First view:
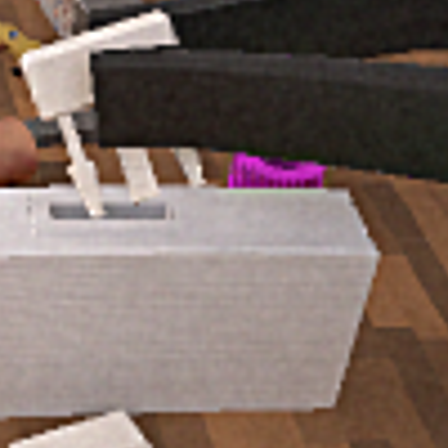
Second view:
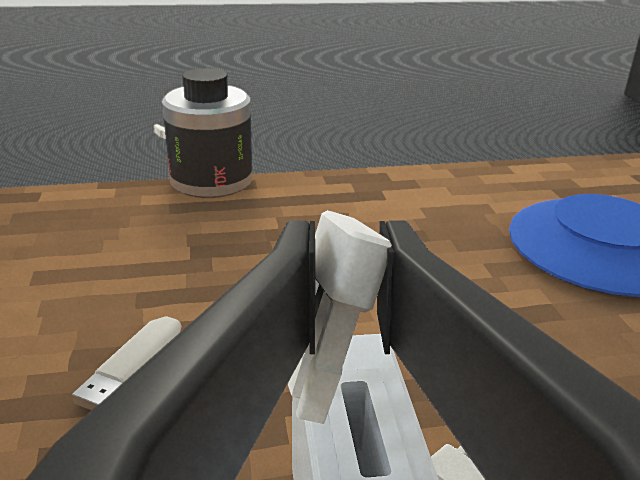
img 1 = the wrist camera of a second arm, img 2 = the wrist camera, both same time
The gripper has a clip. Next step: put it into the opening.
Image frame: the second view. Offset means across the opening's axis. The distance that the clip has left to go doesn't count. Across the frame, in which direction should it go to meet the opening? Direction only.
right

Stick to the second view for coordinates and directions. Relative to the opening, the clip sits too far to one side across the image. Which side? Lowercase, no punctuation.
left

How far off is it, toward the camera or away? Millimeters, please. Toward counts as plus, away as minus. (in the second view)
+6.4 mm

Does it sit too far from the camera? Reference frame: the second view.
No.

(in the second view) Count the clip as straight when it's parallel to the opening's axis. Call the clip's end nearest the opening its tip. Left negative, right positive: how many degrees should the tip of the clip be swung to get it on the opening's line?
14°

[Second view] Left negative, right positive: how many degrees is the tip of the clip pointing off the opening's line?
-14°

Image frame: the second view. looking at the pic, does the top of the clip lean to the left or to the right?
right

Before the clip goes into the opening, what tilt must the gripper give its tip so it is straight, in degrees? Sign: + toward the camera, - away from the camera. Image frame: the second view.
-24°

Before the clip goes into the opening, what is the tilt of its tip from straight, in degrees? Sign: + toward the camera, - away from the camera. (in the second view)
+24°

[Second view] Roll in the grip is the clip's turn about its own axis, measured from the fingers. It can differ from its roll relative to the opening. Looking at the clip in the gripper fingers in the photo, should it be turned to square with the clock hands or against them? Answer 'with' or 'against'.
with

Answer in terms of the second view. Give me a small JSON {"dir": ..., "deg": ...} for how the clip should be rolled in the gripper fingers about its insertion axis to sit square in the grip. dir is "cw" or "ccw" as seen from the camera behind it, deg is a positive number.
{"dir": "cw", "deg": 11}

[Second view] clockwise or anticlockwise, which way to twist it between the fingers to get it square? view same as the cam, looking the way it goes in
clockwise
